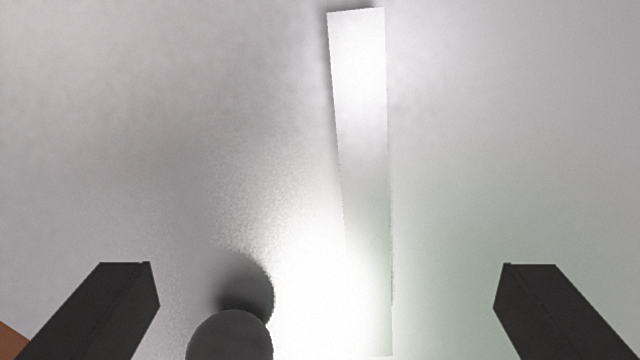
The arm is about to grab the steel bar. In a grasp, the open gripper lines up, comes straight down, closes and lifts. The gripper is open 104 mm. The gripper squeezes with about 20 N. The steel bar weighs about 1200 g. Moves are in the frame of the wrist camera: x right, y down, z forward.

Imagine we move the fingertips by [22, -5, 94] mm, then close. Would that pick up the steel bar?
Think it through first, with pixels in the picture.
Open fingertips: [269, 228] and [457, 228]
Their height above the table: 33 mm
Way in: clear.
Between the pads: nothing. They close 4 mm short of it.
Answer: No
